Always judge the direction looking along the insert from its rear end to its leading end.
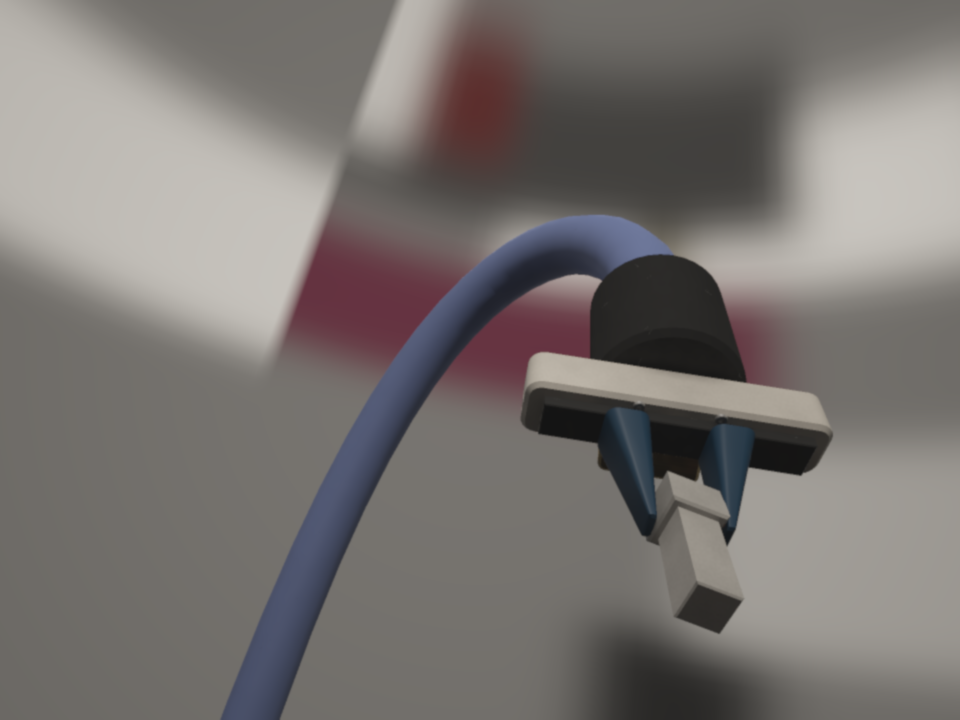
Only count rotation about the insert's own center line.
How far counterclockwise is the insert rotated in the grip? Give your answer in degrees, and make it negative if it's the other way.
+13.0
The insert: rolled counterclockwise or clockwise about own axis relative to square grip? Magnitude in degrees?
Counterclockwise, 13.0°
